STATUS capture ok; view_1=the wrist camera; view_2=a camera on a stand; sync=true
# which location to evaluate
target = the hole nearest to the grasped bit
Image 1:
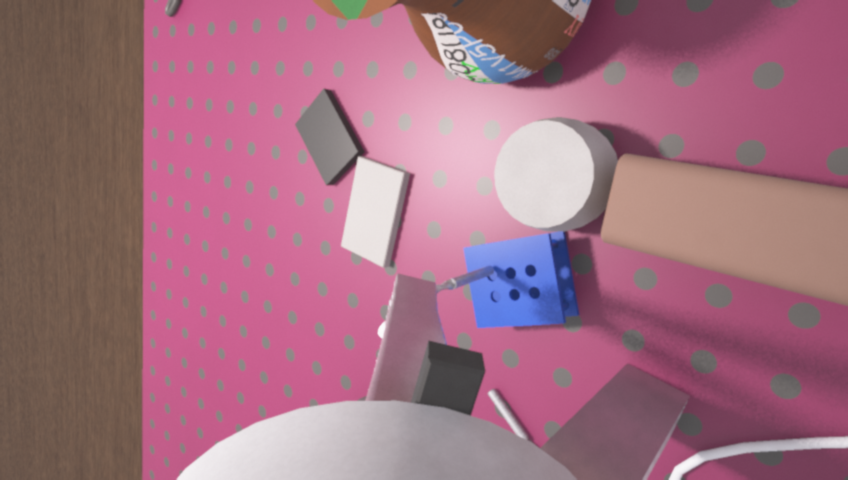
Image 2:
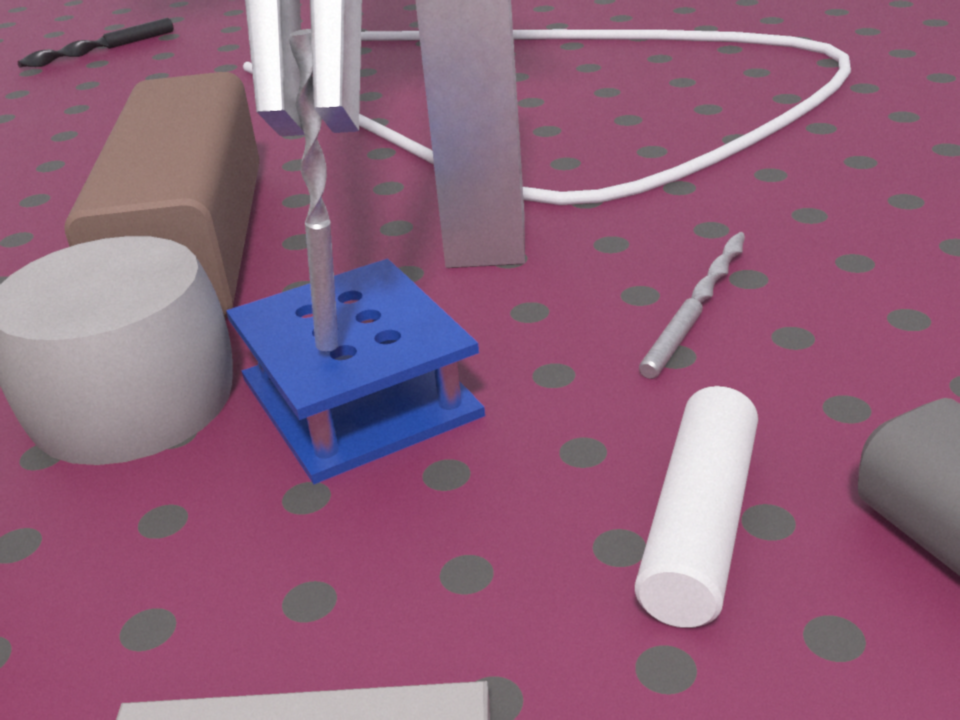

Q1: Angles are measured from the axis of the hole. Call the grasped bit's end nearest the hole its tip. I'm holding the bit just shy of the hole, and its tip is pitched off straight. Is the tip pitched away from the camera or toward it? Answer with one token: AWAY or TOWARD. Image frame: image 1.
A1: TOWARD
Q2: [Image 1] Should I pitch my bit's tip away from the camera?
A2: Yes.
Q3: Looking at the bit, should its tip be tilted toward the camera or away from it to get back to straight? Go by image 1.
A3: away
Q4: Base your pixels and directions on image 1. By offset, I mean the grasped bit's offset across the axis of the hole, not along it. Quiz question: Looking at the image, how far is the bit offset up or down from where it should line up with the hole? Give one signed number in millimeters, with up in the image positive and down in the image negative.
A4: +2.6 mm
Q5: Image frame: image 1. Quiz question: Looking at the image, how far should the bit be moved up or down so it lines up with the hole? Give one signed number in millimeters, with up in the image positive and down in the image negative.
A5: -2.6 mm
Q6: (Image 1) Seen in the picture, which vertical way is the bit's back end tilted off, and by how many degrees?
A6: Down, 3°
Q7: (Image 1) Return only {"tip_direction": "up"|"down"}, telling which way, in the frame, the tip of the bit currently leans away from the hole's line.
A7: {"tip_direction": "up"}
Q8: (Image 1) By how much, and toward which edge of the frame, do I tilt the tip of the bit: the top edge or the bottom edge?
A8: 3° toward the bottom edge
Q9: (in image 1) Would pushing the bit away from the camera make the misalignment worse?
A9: No
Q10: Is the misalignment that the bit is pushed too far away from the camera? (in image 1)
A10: No
